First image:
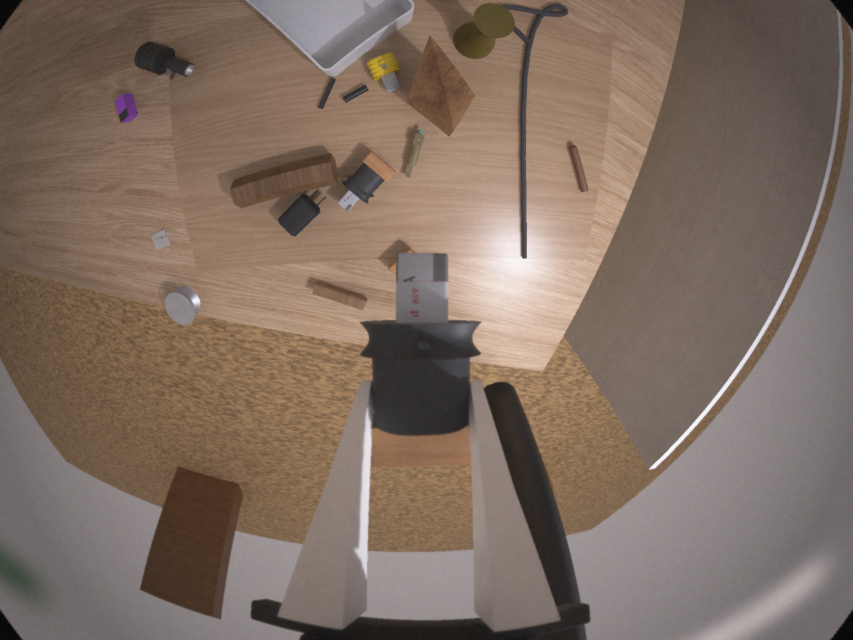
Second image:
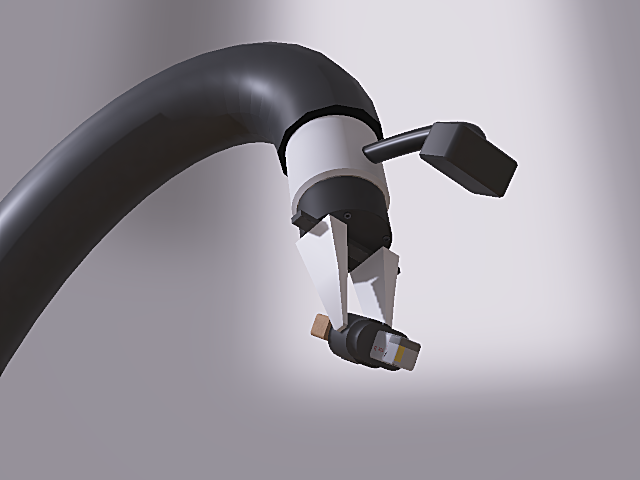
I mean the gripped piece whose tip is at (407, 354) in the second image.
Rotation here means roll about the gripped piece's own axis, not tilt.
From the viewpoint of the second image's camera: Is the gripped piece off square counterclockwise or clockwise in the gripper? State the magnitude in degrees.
Counterclockwise, 5 degrees
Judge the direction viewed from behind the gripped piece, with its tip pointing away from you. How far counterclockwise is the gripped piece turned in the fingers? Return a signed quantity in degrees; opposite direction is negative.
-5
